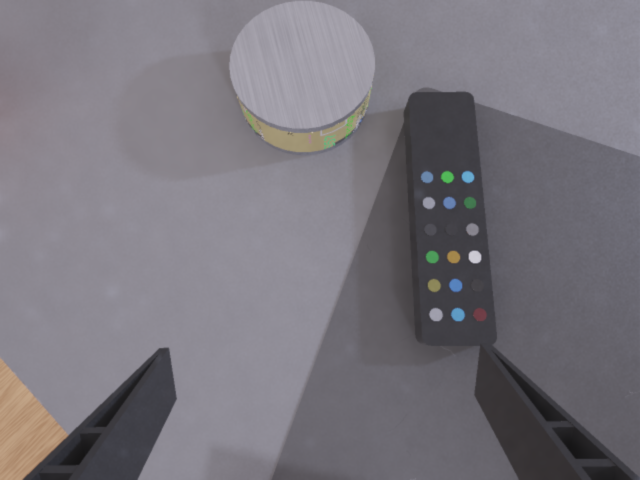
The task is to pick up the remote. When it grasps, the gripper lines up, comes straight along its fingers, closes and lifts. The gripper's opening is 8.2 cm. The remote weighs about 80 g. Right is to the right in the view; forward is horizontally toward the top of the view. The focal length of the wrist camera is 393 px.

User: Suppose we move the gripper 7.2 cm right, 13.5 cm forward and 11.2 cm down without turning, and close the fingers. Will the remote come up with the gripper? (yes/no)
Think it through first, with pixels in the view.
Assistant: Open fingertips: (374, 125) and (506, 123)
Their height above the table: 1.3 cm
Way in: clear.
The fingers overlap it by 0.9 cm from their tips.
Width at the pads: 4.0 cm
Once gripped, the pads press on it head-on.
Weight: about 80 g
Center of mass: (445, 213)
The pads can hold that.
Answer: yes
